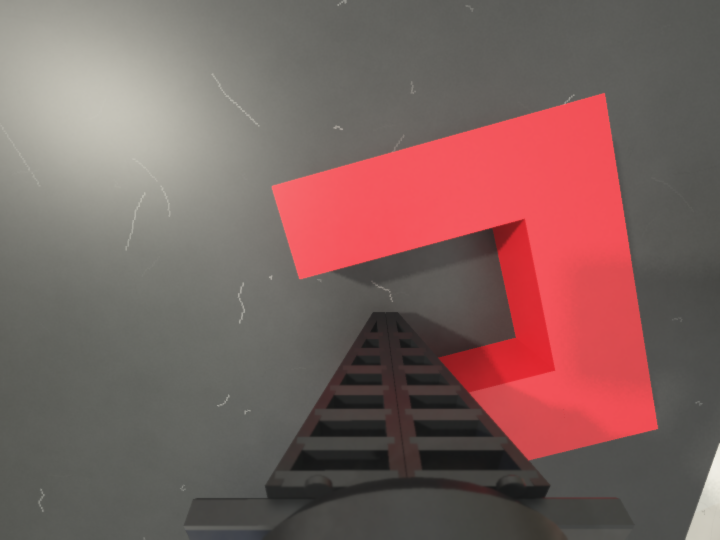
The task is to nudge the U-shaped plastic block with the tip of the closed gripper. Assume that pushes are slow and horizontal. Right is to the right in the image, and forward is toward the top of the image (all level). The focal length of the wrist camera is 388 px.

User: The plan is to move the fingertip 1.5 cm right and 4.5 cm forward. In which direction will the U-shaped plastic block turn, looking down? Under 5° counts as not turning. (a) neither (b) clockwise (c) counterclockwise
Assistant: b

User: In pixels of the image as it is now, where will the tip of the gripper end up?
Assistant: [429, 193]

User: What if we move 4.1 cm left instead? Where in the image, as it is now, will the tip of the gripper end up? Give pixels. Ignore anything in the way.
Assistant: [274, 317]

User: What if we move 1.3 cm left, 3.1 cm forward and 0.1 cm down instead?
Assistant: [350, 232]

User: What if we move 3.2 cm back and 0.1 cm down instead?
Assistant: [384, 394]

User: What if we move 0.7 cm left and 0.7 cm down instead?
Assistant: [366, 312]
